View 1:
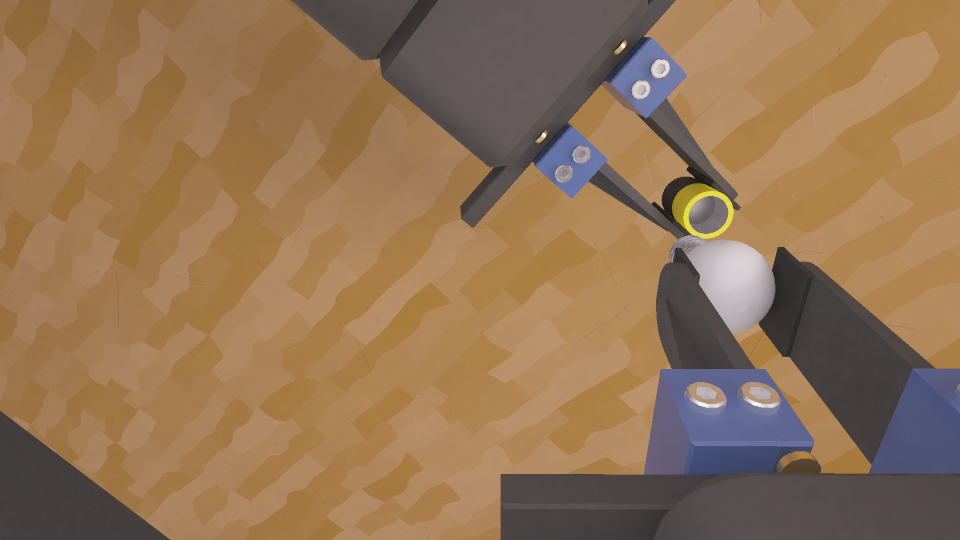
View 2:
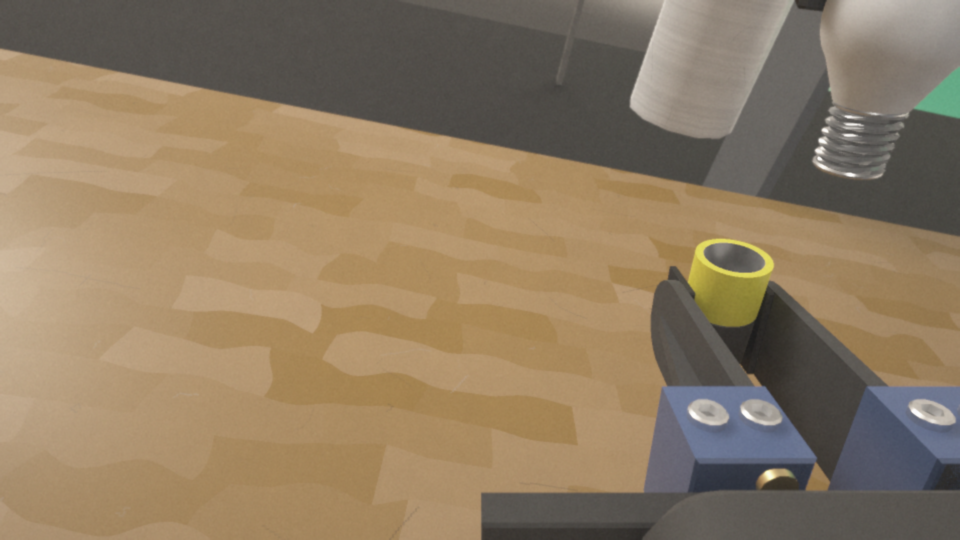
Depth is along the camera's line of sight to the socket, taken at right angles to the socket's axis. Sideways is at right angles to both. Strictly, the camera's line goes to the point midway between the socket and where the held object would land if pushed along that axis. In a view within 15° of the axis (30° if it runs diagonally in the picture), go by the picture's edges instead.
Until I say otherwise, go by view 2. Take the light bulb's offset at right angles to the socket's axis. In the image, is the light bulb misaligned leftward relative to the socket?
No
